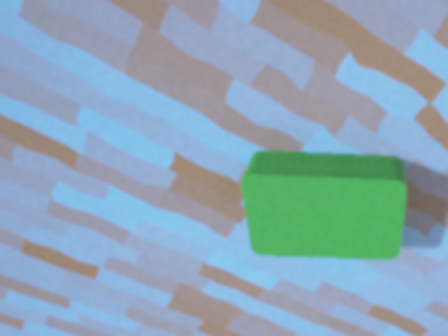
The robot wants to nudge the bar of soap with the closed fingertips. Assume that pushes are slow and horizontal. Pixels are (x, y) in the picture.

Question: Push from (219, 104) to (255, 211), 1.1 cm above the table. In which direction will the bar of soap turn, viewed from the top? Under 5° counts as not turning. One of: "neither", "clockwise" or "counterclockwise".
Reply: counterclockwise
